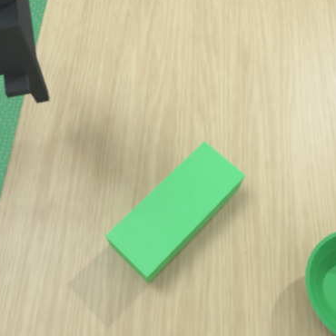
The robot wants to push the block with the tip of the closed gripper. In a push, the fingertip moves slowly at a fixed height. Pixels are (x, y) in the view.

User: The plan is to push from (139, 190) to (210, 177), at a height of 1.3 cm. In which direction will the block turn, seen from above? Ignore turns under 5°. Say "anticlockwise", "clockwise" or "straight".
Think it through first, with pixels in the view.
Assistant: In the view, it goes mostly right.
The center of mass is at (176, 210).
The push's line passes above the center of mass.
Pushing right, above the center of mass, turns it clockwise.
Answer: clockwise
